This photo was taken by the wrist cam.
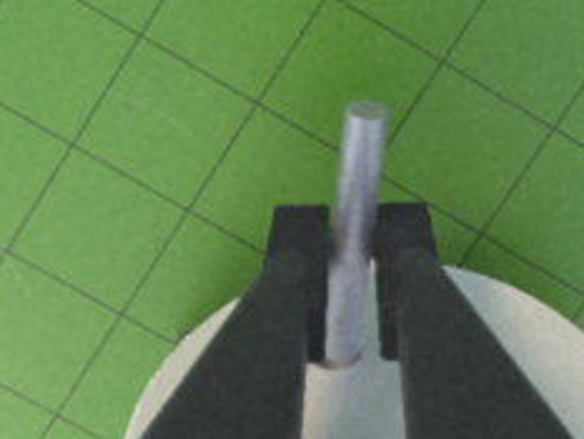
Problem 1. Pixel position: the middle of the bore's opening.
(335, 347)
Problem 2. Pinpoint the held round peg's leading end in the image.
(339, 346)
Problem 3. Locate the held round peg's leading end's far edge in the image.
(338, 331)
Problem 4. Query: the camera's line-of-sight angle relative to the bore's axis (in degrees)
51.3 deg
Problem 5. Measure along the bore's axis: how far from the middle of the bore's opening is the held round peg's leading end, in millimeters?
2.0 mm
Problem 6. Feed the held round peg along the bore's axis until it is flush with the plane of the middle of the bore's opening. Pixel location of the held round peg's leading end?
(339, 357)
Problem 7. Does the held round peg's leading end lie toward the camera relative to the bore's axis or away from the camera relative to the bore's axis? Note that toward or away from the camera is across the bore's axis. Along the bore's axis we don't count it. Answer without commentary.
toward
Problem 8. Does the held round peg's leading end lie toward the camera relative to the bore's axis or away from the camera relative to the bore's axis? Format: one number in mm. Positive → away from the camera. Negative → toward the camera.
-2.2
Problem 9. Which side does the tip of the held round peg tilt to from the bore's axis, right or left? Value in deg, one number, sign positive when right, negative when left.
-7.0
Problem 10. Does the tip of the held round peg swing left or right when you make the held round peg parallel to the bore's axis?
right
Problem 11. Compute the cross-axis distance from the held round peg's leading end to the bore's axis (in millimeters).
2.3 mm
